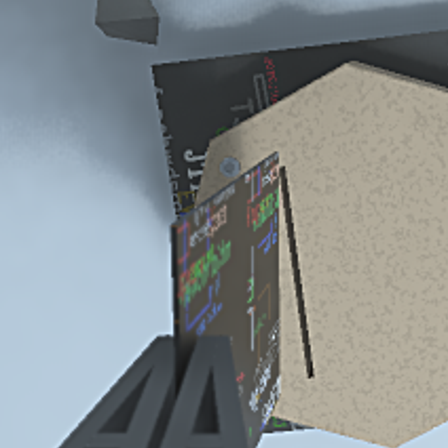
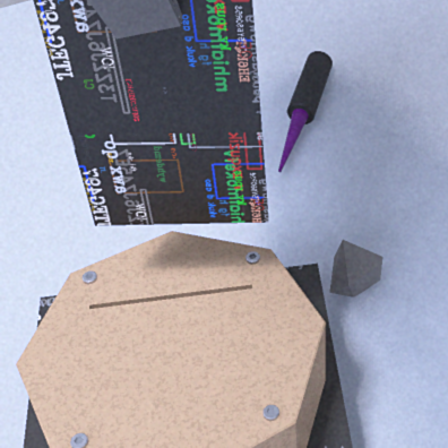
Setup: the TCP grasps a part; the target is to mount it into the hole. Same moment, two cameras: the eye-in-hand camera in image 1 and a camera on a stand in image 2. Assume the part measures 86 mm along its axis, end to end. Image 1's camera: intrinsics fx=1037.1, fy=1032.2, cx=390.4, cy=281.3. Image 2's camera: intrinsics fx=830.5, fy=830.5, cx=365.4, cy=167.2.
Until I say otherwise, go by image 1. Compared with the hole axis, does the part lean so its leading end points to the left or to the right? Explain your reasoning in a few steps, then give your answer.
Leading end at (277,276)
50 mm back along its center line: (231,344)
If it were straight, that would be at (241,342)
The difference has a component of 10.4 px to the left
At about 5.93 px/mm, that's 10.4 / 5.93 = 1.8 mm
Its rear end leans asin(1.8 / 50) = 2° that way, so its leading end points to the right
Answer: Right
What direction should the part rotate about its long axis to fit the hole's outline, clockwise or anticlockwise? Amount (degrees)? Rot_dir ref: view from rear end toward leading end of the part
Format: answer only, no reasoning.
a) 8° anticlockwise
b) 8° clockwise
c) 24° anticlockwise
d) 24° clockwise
a
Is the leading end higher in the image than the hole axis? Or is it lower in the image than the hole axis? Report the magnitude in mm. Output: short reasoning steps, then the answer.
Leading end at (277,276), hole at (296,274)
Gap along the axis ≈ 36.4 mm
Pushed straight in, it lands at (294,244)
Its miss has a component of 30.1 px toward the top of the picture
Scale that way ≈ 3.9 px/mm
Offset = 30.1 / 3.9 = 7.7 mm
Answer: Higher, 7.7 mm
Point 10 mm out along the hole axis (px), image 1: (292,283)
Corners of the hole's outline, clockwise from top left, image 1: (278,169), (285,168), (314,375), (307,376)
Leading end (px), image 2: (182,223)
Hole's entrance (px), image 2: (172,296)
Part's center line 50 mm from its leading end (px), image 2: (160,95)
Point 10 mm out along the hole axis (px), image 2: (168,278)
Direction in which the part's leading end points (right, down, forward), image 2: [-0.03, 0.75, 0.67]
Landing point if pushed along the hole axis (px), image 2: (195,295)
